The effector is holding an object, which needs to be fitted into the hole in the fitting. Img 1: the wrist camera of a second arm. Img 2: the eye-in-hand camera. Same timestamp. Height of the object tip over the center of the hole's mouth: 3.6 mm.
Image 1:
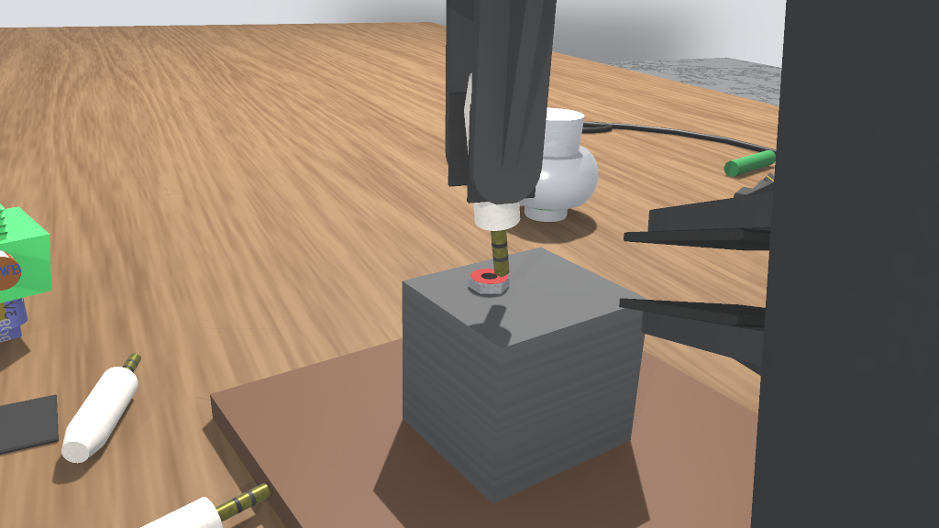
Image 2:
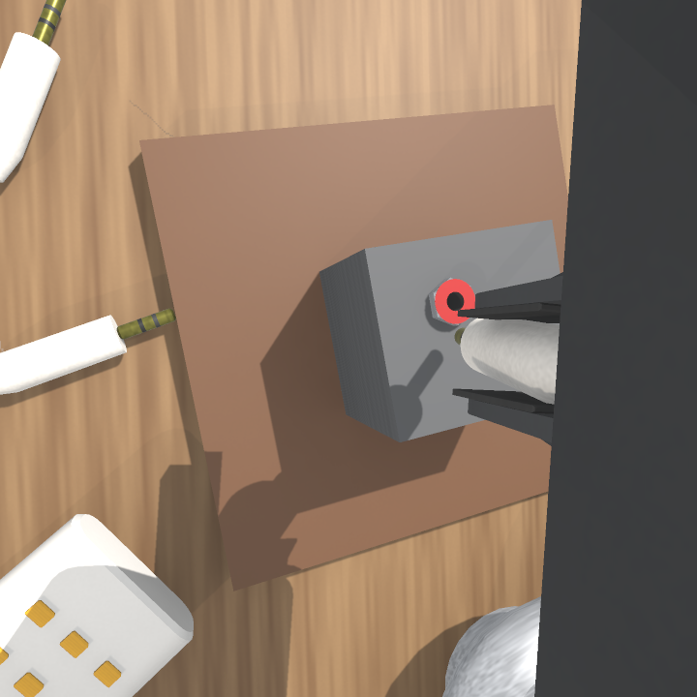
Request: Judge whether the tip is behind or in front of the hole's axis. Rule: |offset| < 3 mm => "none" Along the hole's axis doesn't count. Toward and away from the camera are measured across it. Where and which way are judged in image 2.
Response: none

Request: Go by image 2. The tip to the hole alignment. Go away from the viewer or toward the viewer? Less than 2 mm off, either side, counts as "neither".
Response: neither

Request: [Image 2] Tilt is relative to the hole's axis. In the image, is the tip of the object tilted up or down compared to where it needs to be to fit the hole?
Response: up

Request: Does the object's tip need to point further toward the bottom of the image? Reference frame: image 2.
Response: Yes

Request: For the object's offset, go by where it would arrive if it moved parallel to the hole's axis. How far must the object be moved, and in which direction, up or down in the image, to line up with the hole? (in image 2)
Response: 7.0 mm up

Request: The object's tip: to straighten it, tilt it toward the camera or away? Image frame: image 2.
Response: Toward, by 10°.
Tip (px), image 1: (501, 273)
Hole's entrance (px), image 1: (489, 276)
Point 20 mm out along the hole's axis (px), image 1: (492, 195)
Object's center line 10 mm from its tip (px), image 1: (498, 235)
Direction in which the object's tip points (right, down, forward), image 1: [0.09, 0.85, 0.52]
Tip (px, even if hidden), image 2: (462, 336)
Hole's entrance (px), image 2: (455, 301)
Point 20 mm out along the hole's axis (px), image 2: (512, 293)
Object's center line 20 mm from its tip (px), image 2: (502, 348)
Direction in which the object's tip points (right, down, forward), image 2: [-0.11, -0.12, 0.99]
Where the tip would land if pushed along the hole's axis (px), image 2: (453, 336)
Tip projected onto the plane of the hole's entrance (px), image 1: (501, 287)

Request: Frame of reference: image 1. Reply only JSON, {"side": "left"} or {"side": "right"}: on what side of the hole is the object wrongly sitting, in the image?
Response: {"side": "right"}

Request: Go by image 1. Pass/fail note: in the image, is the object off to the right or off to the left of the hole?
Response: Off to the right
